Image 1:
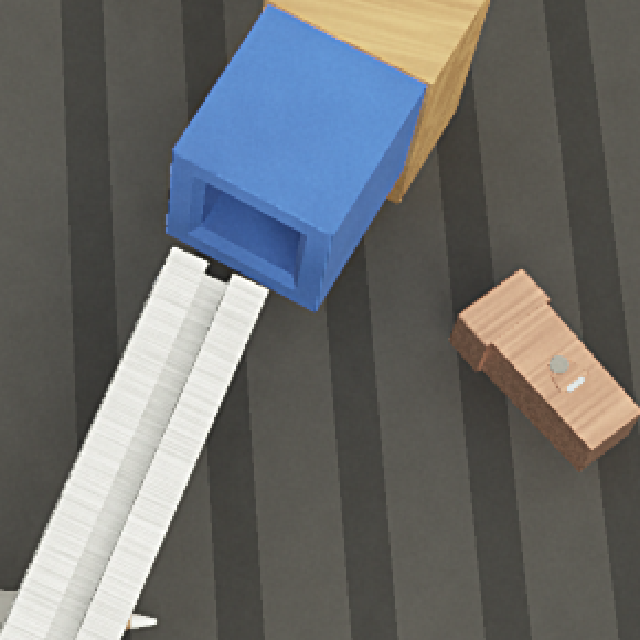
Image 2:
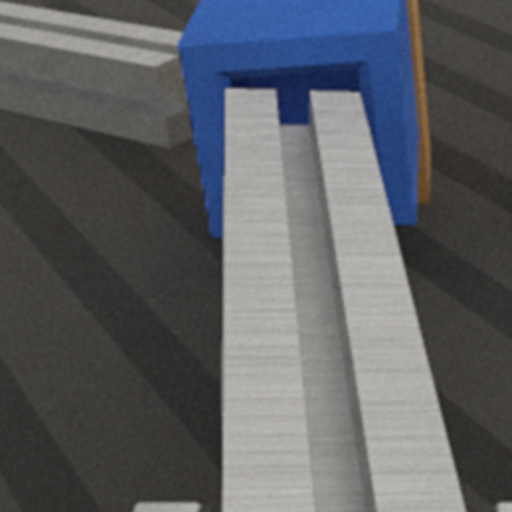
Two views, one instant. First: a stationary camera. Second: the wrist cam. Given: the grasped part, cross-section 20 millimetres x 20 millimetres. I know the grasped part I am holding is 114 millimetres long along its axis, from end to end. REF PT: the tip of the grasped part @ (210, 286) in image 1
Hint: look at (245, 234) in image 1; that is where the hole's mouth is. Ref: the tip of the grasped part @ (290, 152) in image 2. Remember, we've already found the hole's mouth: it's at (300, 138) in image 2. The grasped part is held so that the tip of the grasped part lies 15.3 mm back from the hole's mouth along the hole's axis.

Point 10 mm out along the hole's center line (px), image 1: (220, 273)
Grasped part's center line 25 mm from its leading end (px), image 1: (162, 397)
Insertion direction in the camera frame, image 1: [0.51, -0.80, 0.30]
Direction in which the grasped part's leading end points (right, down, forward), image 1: [0.38, -0.87, 0.32]
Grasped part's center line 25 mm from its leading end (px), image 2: (298, 225)
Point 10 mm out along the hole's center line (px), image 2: (294, 163)
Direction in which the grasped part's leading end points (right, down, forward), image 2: [-0.14, -0.45, 0.88]
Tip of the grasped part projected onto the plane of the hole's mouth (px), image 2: (300, 113)
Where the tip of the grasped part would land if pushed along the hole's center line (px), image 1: (249, 225)
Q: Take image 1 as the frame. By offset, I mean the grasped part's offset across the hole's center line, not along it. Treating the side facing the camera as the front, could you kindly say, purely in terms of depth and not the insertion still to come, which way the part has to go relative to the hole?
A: Toward the back
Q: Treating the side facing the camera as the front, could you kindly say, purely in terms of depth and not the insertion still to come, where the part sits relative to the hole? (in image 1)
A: In front of it
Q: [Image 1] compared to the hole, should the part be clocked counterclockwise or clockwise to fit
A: counterclockwise
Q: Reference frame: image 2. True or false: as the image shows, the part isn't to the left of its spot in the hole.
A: False
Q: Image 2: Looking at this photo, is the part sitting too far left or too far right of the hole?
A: It's sitting too far left.
